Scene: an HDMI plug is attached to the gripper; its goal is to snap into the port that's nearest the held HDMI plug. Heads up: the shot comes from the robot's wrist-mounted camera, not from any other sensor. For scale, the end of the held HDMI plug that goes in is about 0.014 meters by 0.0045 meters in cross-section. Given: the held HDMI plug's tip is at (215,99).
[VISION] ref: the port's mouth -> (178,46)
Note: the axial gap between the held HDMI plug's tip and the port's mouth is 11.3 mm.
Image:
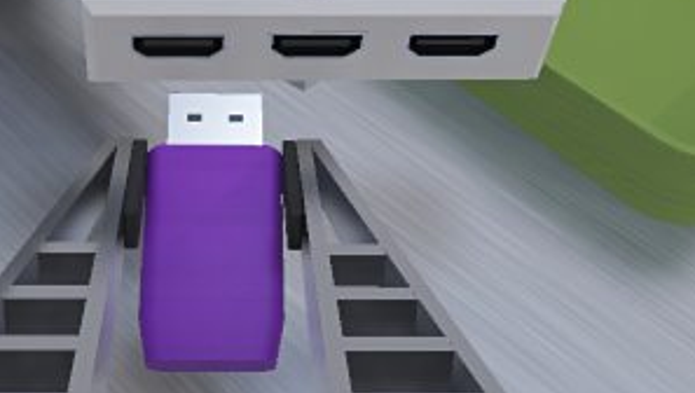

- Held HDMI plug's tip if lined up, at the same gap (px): (178,101)
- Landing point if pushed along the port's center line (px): (213,44)
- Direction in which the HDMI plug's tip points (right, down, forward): [-0.01, -0.82, 0.58]
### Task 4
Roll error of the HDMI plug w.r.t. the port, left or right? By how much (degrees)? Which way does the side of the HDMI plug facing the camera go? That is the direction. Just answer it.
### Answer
Left, 1 degree
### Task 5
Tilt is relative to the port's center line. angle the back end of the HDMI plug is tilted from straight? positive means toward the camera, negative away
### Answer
-12°
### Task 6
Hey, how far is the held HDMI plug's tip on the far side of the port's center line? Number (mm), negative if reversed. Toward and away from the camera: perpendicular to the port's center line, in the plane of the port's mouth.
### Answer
0
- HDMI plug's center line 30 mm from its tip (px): (212,294)
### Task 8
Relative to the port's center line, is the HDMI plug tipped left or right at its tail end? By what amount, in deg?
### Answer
Left, 2 degrees
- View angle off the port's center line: 48 degrees
